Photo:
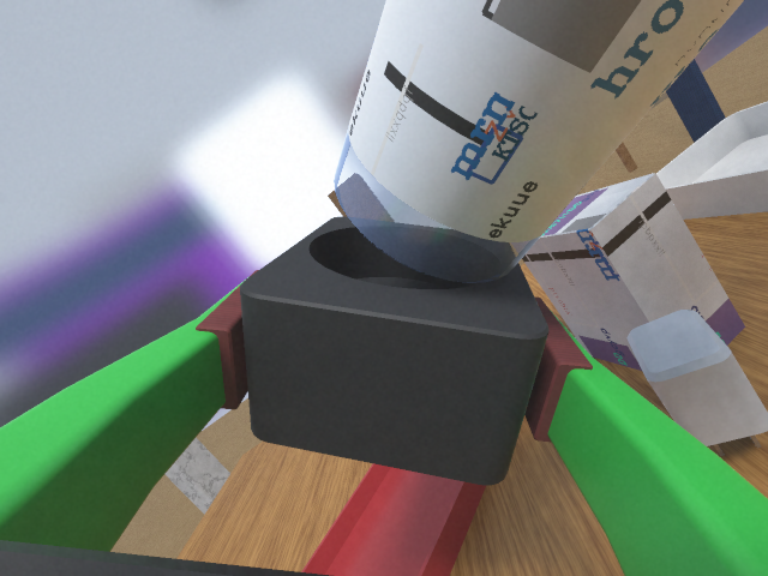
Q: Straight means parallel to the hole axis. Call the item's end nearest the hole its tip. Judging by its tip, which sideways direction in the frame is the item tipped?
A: Left
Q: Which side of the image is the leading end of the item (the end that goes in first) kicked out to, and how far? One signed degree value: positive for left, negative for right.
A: 18°
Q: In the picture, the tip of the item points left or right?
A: left
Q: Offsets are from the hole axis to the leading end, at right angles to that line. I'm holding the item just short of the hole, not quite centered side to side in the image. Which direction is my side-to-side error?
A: Rightward.
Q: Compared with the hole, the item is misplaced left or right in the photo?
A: Right
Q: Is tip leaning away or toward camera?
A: away
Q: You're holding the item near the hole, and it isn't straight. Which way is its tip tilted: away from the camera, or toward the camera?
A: away
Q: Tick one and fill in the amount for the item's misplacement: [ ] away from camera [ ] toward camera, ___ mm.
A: Toward camera, 4.8 mm
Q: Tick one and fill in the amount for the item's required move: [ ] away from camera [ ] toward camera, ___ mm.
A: Away from camera, 4.8 mm
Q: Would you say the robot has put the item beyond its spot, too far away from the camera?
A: No
